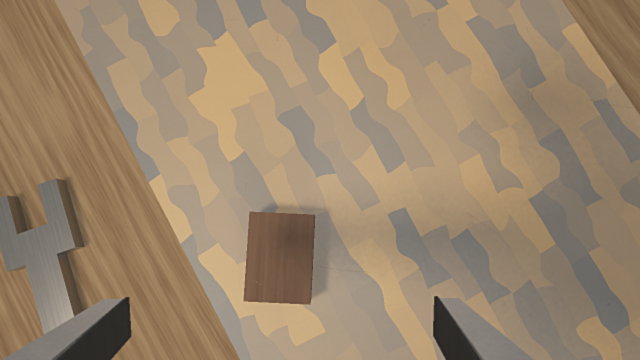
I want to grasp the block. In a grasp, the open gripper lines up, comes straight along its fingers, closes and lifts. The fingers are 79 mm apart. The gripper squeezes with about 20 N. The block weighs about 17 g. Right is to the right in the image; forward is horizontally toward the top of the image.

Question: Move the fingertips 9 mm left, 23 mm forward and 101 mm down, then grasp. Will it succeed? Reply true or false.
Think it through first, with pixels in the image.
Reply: Open fingertips: [200, 233] and [362, 233]
Their height above the table: 15 mm
Way in: clear.
The fingers overlap it by 8 mm from their tips.
Width at the pads: 31 mm
Once gripped, the pads press on it head-on.
Weight: about 17 g
Center of mass: [281, 256]
The pads can hold that.
Answer: true
